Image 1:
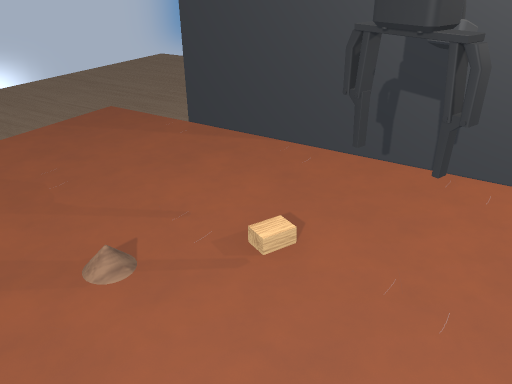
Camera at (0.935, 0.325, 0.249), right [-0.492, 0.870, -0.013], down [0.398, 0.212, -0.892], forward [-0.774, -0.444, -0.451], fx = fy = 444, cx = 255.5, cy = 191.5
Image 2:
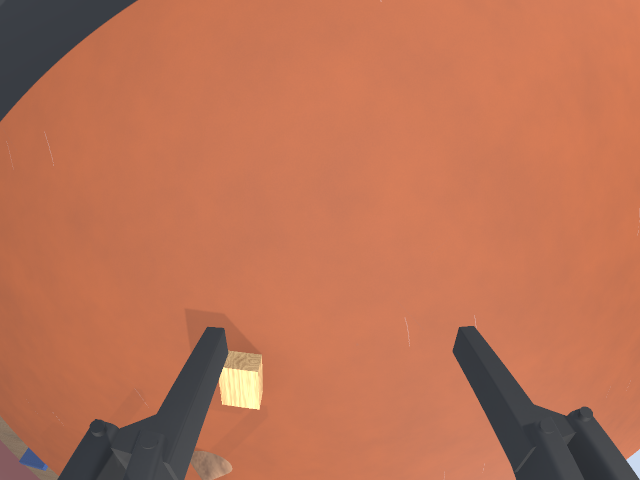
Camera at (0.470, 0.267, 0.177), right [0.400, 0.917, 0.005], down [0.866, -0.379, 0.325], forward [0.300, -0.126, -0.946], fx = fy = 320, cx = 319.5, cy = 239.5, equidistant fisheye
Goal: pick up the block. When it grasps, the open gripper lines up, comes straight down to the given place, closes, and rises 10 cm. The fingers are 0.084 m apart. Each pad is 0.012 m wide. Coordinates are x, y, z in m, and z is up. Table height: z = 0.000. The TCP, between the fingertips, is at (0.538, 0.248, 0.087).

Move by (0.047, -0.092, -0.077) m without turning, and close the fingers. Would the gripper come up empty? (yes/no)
no
